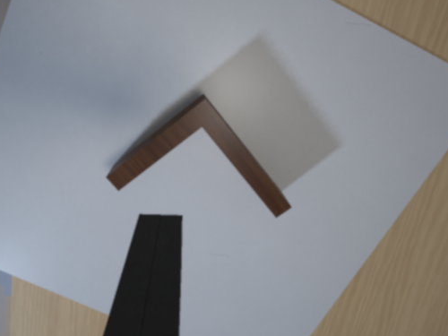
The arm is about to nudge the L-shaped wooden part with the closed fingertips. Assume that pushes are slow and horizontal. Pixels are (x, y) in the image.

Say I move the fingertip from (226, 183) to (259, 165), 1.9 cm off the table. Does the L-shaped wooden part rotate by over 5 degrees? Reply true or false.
true
